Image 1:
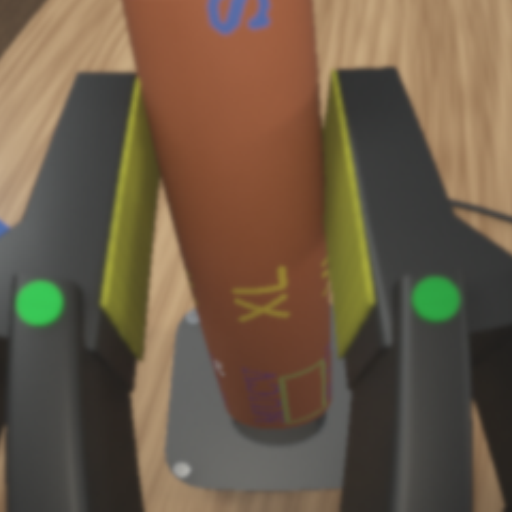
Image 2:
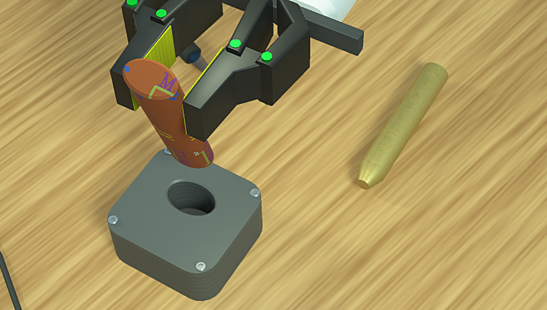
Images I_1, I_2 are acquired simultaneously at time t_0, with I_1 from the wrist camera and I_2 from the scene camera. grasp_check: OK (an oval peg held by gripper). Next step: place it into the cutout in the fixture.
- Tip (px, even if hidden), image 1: (278, 403)
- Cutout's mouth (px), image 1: (280, 415)
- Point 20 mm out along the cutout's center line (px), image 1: (284, 405)
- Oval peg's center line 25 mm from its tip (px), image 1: (269, 346)
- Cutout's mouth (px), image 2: (191, 197)
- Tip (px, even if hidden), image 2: (191, 151)
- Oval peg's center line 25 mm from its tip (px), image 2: (182, 136)
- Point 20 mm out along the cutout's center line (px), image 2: (187, 174)
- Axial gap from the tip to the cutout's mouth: 38 mm
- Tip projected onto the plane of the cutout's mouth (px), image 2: (197, 195)
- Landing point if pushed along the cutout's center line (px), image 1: (272, 423)

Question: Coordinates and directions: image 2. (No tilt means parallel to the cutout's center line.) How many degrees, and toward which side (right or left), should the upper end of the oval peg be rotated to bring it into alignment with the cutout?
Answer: 6.9° to the right

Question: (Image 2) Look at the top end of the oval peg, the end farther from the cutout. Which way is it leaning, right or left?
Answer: Left

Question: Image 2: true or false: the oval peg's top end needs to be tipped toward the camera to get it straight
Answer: false

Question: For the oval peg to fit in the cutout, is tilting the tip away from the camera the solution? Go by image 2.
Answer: No

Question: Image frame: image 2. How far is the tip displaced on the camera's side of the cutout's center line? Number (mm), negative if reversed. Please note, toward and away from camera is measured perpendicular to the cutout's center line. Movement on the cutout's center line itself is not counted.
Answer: 0

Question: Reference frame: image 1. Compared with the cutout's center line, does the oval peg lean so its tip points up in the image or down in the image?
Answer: Down

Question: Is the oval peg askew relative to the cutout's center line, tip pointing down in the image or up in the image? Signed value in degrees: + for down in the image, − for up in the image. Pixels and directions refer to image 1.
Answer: 19.0
